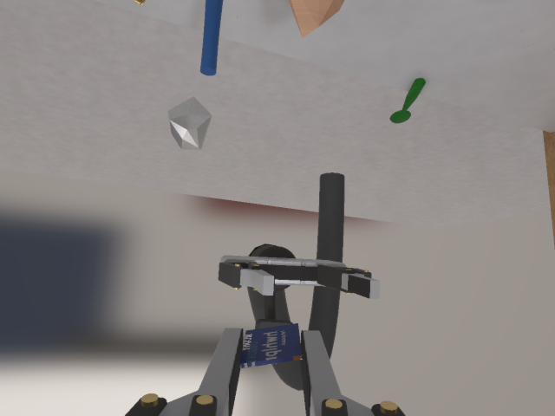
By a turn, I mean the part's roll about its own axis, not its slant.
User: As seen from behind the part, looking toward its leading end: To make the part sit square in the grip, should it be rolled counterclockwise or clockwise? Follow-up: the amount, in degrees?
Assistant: Clockwise, 10°

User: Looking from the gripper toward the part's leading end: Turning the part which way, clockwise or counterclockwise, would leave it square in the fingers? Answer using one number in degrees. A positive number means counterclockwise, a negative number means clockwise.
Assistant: -10
